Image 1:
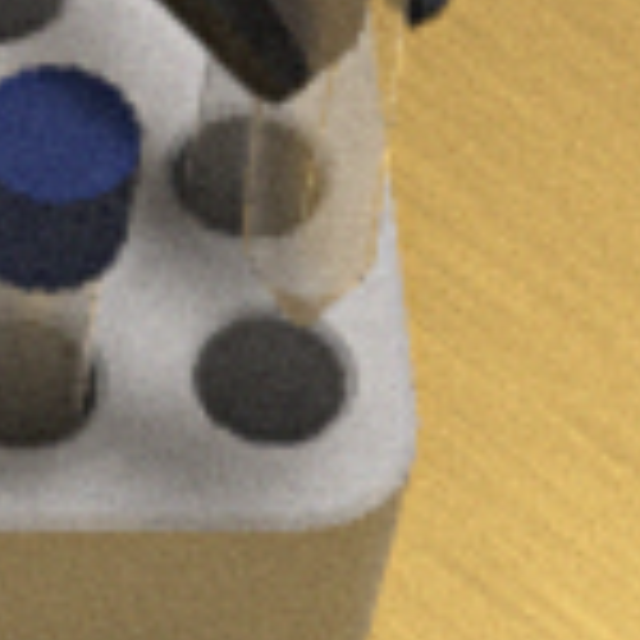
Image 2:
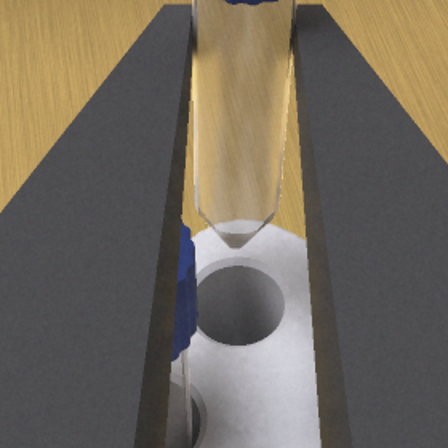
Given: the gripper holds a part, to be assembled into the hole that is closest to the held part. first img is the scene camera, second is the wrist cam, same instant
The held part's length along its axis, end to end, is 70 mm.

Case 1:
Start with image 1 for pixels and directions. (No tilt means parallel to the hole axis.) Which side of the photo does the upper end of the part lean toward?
The left.
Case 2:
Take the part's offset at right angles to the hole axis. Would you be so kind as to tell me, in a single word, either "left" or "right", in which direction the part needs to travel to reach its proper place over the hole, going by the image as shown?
left
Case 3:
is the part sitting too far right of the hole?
yes
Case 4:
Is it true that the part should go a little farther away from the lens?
Yes
